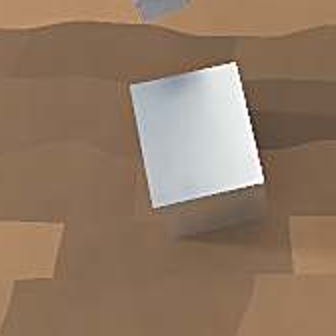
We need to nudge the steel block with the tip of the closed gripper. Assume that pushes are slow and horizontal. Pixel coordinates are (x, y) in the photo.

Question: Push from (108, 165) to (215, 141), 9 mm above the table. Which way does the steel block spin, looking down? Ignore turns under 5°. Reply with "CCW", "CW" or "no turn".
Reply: CW
